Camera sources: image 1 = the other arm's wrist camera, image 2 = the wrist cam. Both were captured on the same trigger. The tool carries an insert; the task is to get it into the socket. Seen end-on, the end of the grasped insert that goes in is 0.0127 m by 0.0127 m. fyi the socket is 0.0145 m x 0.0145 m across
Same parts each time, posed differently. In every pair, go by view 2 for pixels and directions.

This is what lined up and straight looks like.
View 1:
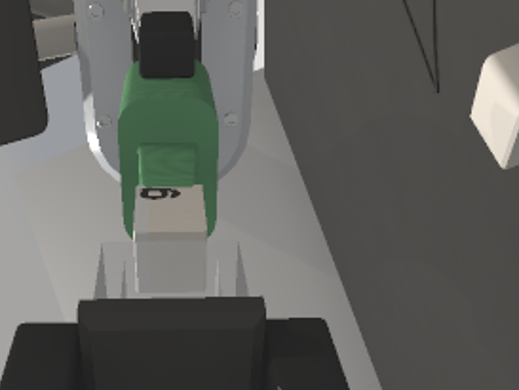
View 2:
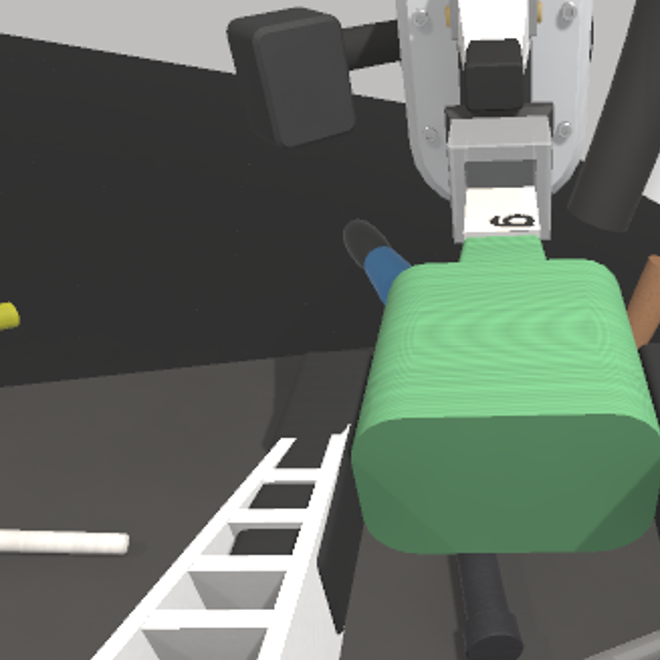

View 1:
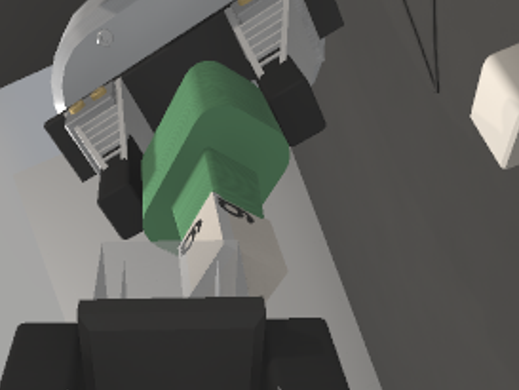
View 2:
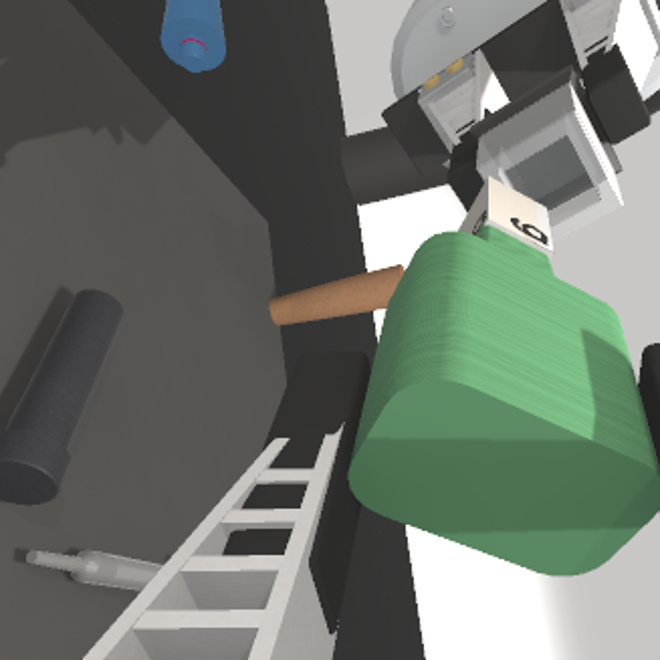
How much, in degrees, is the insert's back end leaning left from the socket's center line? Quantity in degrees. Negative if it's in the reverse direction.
-2

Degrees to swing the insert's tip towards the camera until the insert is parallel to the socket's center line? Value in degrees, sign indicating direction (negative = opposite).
1
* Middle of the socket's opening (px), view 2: (550, 187)
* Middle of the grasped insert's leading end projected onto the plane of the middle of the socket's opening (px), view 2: (501, 213)

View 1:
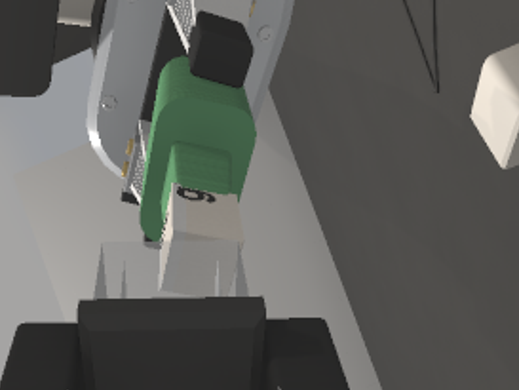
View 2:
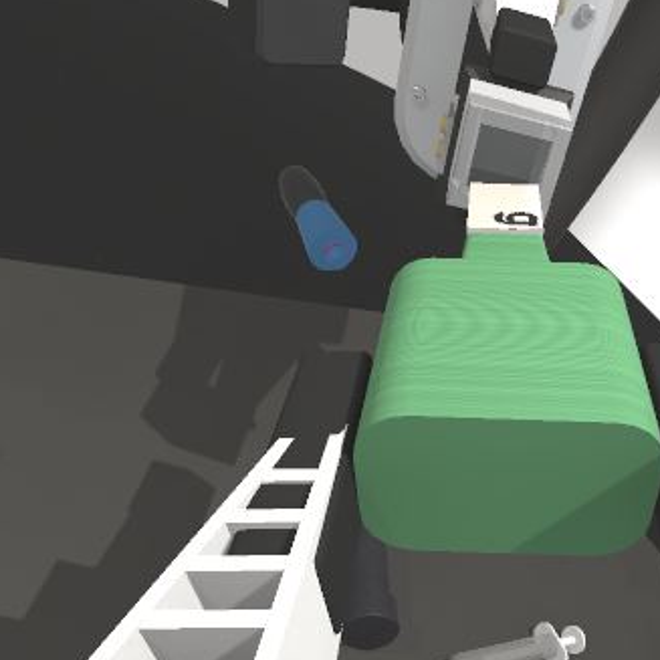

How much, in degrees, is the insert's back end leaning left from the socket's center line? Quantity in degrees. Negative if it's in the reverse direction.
0

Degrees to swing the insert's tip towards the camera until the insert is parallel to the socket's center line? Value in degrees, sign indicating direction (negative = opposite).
-1
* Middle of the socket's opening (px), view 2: (507, 168)
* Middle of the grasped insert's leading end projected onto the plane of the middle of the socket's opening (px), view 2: (502, 193)

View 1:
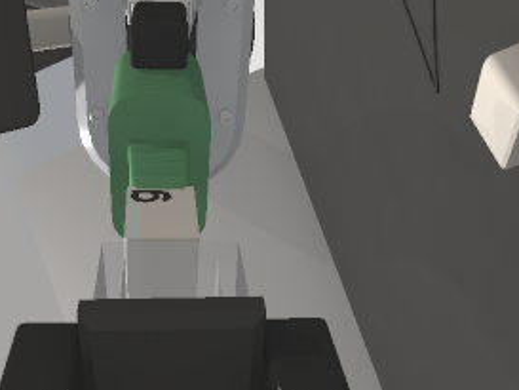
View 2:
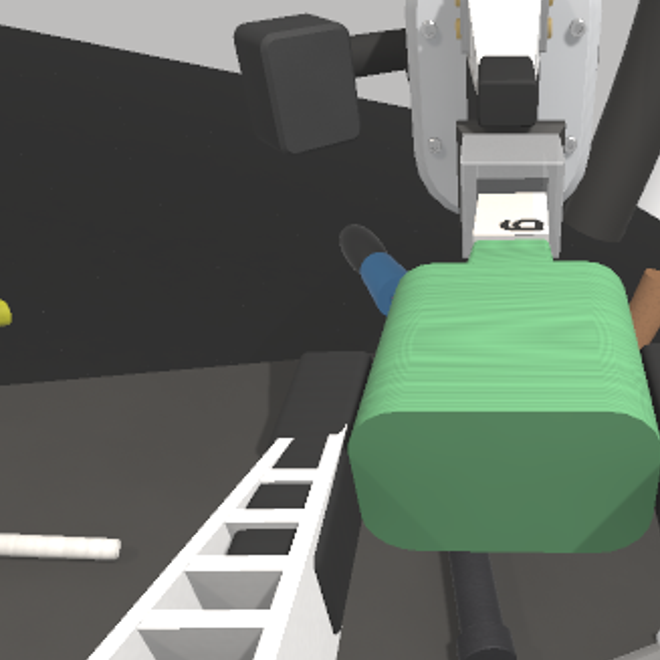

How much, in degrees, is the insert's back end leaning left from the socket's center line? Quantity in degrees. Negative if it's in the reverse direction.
2

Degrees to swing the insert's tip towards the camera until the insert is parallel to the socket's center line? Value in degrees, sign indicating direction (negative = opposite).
1
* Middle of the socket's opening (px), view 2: (511, 212)
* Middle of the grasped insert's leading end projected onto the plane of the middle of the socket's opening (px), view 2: (511, 205)

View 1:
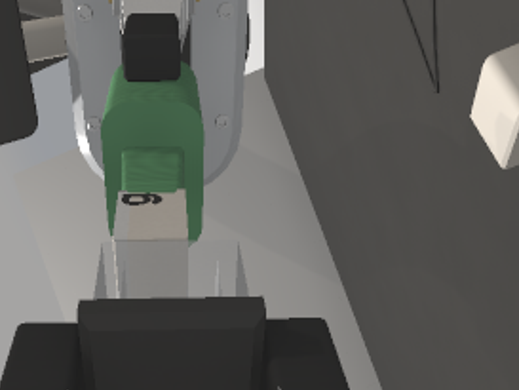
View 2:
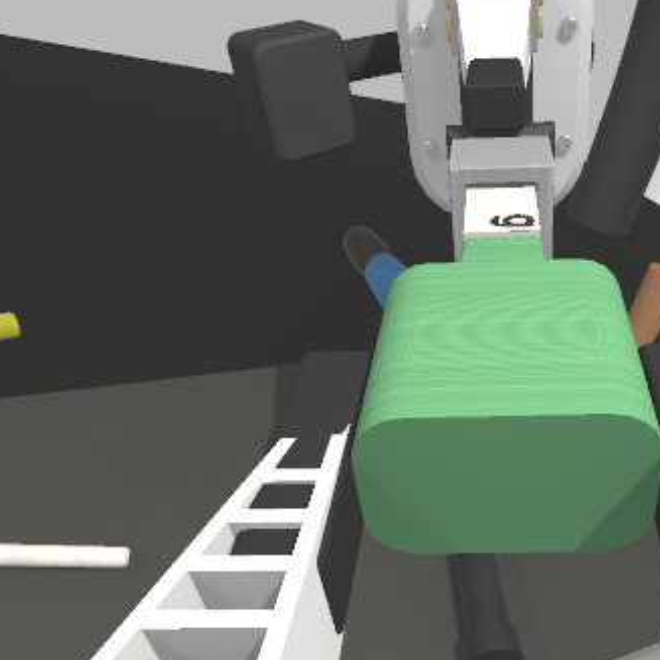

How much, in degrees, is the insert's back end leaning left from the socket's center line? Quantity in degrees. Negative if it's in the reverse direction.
0

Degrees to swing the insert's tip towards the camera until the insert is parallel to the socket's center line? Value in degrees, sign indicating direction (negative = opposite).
0
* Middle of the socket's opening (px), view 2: (502, 216)
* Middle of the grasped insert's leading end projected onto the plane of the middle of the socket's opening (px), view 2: (501, 201)
